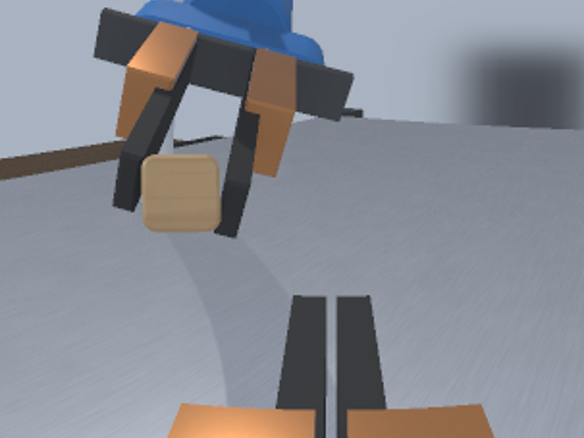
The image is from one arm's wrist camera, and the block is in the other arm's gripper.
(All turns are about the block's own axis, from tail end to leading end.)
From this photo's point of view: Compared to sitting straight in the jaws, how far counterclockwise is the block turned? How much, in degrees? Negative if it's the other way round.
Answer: +15

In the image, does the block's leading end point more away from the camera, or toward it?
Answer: toward
